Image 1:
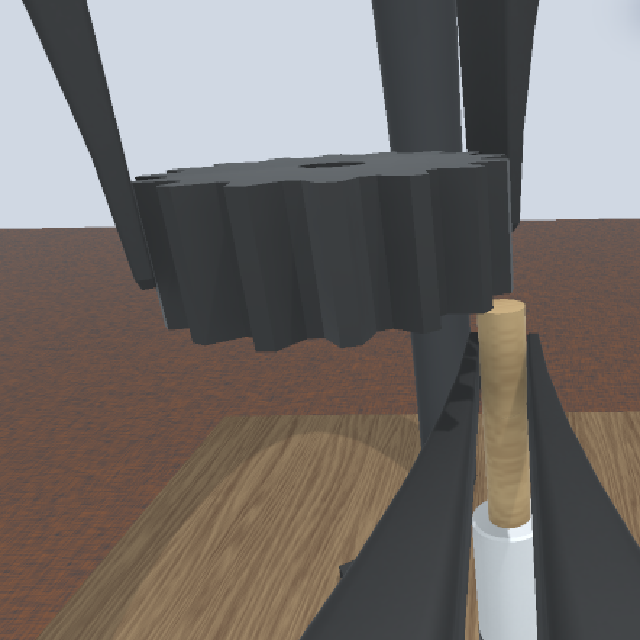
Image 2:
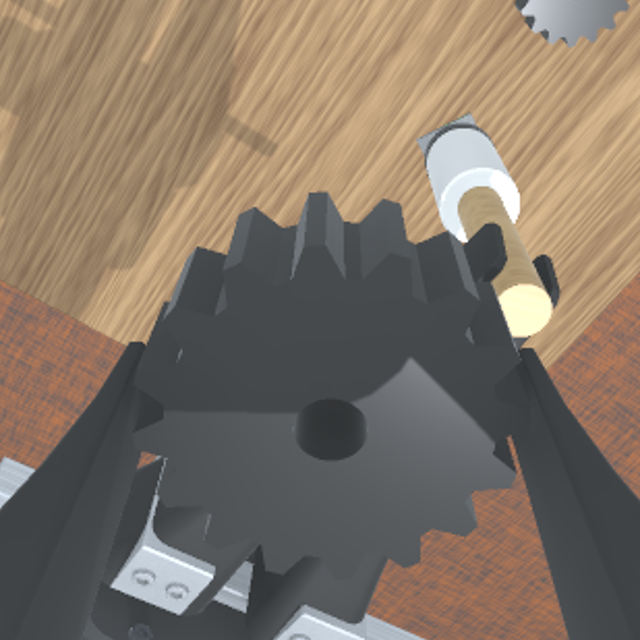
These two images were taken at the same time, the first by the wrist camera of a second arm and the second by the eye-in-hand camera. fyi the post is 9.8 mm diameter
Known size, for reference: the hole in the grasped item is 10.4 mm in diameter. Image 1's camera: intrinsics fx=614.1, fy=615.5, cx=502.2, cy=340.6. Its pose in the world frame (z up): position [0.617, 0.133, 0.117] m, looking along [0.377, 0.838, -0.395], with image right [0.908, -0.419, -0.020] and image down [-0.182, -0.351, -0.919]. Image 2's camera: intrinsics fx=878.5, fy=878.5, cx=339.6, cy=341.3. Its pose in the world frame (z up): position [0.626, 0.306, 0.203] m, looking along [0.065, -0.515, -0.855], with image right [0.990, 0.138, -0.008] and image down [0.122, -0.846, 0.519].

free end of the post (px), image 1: (500, 306)
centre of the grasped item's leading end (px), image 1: (348, 290)
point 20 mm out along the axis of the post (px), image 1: (496, 205)
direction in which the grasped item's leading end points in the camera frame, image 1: [0.04, 0.93, 0.35]
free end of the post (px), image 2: (522, 311)
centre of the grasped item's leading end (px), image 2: (332, 358)
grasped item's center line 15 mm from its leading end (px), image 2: (331, 410)
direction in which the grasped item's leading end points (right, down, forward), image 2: [0.00, -0.48, 0.88]
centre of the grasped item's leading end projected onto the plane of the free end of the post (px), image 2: (332, 329)
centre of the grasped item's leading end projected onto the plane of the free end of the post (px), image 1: (356, 346)
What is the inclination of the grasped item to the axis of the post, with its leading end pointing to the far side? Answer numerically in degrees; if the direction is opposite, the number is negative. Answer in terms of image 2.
0
